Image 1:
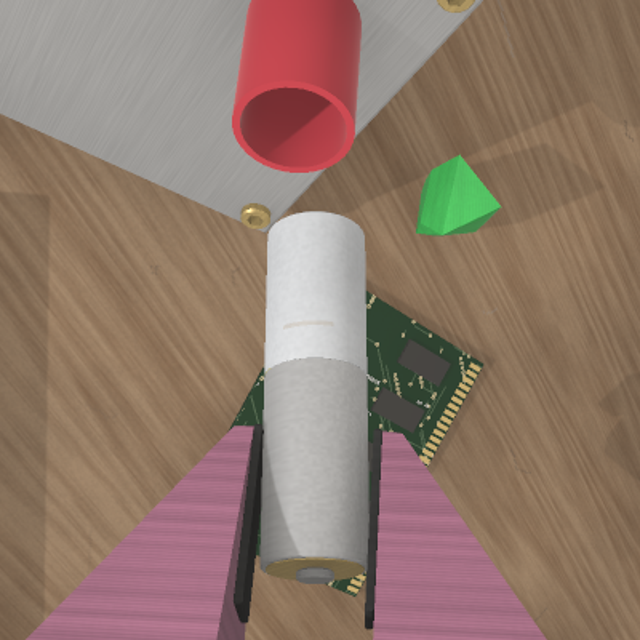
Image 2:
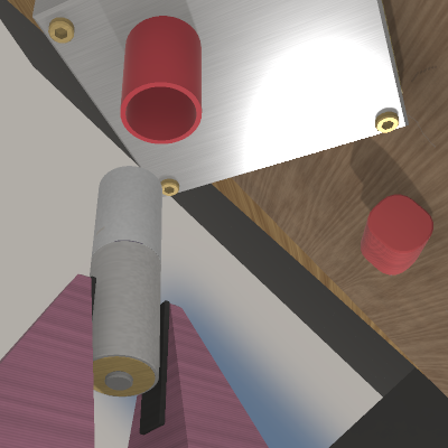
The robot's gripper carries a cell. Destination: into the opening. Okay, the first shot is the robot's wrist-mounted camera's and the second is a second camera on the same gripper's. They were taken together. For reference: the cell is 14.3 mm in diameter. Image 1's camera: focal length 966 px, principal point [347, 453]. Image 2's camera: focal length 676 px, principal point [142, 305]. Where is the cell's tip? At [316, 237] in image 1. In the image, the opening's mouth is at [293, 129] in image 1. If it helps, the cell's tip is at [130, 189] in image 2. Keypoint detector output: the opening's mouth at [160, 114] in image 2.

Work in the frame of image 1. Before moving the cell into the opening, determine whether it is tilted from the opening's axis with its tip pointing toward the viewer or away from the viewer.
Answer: toward
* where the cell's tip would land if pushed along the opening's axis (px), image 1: [326, 116]
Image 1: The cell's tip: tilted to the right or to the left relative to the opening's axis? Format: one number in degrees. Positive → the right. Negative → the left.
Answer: -4.1
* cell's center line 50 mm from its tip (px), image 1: [315, 570]
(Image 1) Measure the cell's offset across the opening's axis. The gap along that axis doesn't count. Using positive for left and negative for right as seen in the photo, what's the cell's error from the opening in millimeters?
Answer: -5.1 mm
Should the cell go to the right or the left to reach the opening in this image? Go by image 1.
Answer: The left
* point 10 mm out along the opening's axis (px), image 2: [159, 144]
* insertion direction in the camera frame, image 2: [0.04, -0.86, 0.51]
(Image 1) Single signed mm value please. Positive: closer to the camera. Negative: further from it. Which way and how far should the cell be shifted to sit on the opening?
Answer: -3.6
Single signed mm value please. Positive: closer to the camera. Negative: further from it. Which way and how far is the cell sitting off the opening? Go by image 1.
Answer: 3.6
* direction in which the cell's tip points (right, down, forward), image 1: [-0.01, -0.94, 0.34]
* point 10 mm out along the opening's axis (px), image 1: [288, 177]
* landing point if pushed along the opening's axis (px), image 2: [135, 113]
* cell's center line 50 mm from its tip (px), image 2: [119, 377]
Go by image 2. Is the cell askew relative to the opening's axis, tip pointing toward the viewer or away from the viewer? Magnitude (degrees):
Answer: away, 7.7 degrees
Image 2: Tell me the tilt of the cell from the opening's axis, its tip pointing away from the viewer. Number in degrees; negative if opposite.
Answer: 7.7
